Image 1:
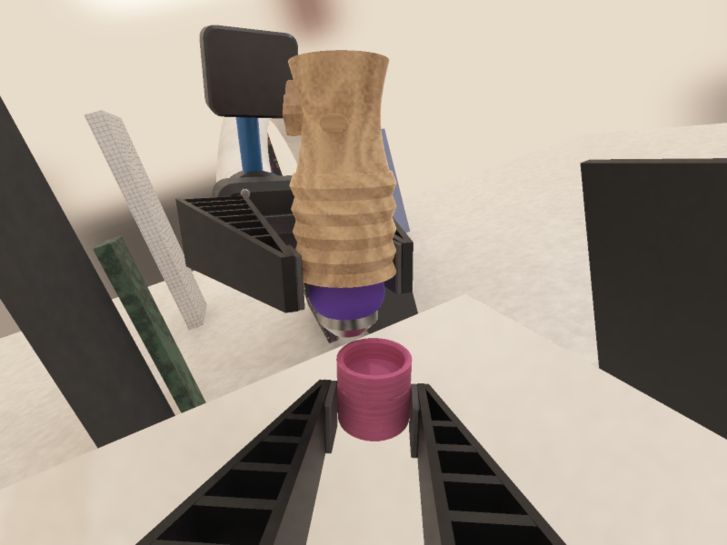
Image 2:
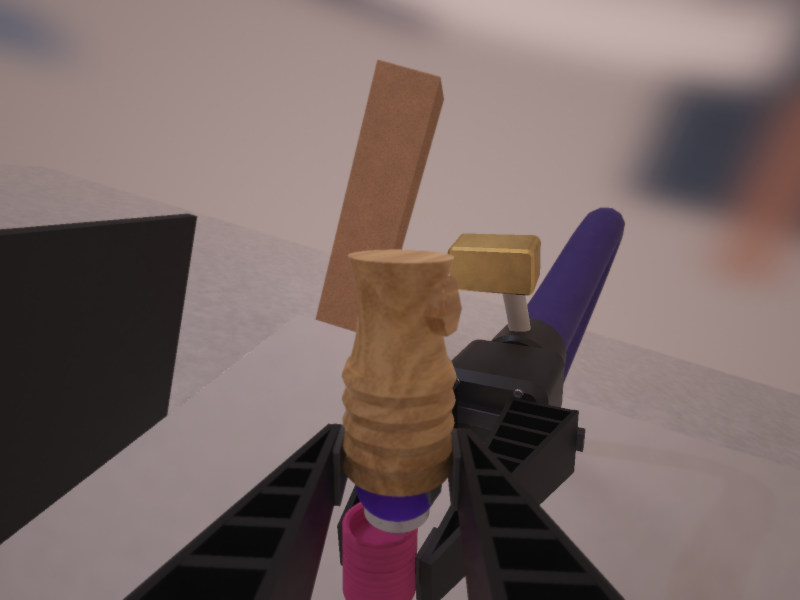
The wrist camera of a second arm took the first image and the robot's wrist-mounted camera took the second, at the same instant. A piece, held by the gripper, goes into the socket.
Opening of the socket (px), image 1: (374, 355)
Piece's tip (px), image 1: (348, 330)
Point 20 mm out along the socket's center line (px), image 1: (374, 299)
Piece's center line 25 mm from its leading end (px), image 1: (345, 257)
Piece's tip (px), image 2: (396, 521)
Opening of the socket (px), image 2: (380, 520)
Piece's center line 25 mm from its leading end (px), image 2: (397, 446)
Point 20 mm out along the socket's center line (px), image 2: (381, 463)
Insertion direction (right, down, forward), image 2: [-0.02, 0.99, 0.17]
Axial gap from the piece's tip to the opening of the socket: 6.2 mm
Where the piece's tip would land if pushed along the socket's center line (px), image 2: (396, 539)
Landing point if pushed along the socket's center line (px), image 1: (348, 346)
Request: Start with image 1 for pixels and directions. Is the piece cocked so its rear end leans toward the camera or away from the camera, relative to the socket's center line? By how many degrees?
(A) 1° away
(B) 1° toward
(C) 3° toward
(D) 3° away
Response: D
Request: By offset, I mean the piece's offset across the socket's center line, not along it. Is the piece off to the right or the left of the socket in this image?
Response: The left
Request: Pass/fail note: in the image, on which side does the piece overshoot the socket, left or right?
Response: Left
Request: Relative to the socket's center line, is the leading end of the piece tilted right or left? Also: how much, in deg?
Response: 1° right
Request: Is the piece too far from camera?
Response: Yes
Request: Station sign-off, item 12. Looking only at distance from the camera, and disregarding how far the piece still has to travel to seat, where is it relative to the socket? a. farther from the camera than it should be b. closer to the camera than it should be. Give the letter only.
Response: a
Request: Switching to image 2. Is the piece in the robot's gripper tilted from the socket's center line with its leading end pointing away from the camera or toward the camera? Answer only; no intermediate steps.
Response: Away
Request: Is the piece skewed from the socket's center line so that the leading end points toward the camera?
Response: No
